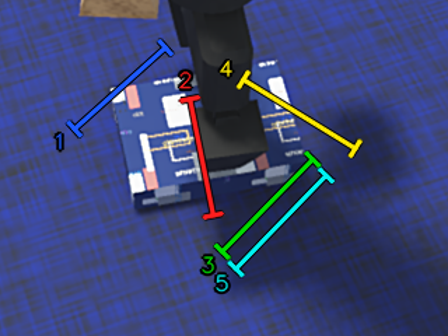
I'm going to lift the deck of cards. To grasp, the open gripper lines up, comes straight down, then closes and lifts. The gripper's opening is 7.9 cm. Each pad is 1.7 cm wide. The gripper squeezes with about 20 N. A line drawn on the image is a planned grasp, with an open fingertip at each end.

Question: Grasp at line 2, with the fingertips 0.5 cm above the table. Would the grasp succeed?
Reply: No.
